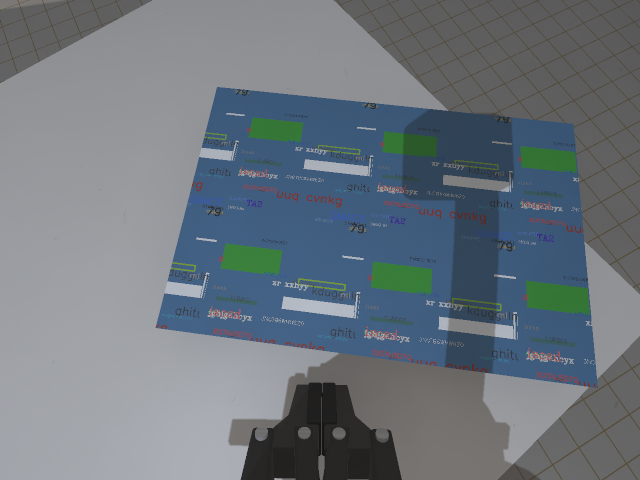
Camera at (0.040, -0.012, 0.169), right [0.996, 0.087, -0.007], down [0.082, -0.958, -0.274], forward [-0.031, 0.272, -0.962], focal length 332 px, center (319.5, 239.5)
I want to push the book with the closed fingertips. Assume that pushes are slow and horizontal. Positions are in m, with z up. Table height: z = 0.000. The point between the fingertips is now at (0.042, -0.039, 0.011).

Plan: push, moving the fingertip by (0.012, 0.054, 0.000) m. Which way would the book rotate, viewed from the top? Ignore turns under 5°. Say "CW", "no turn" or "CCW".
no turn

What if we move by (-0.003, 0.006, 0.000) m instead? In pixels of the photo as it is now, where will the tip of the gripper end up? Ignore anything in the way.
(315, 382)
